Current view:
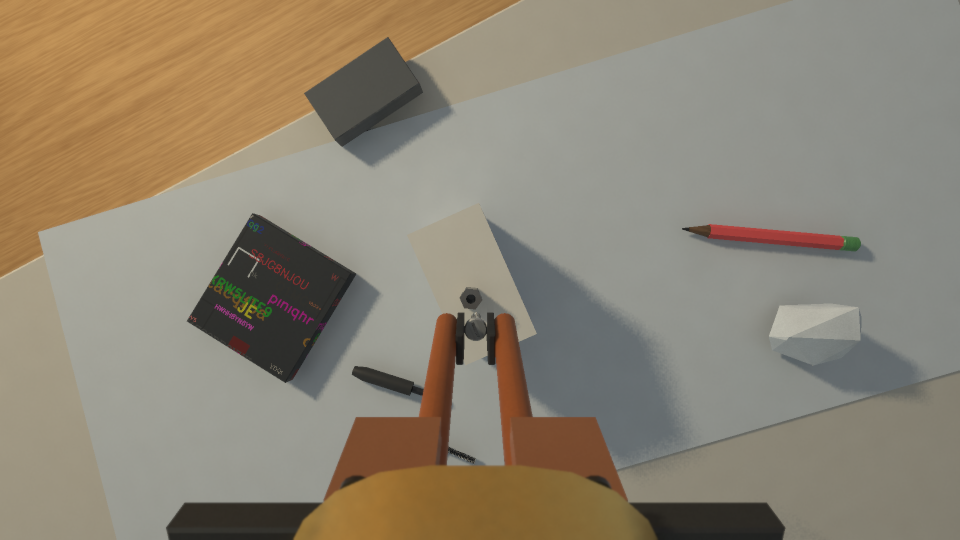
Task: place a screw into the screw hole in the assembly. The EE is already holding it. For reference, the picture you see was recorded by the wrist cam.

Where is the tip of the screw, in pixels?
[476, 317]
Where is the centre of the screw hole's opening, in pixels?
[470, 299]
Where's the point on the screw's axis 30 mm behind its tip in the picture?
[475, 329]
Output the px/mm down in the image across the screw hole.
2.2
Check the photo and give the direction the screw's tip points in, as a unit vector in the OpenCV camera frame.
[0.01, -0.03, 1.00]
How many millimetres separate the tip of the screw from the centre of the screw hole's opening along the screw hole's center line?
Unclear from nearly end-on: about 27 to 51 mm. A look from the side would help.
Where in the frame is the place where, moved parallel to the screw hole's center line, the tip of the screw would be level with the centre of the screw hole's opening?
[476, 307]
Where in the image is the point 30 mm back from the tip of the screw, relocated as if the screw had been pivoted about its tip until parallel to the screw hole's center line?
[476, 329]
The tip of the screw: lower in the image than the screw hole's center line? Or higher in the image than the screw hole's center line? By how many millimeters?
Lower, 3.7 mm
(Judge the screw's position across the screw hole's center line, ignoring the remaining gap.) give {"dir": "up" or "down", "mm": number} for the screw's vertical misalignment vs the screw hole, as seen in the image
{"dir": "down", "mm": 3.7}
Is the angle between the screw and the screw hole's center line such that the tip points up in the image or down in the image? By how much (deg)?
Down, 0.2°
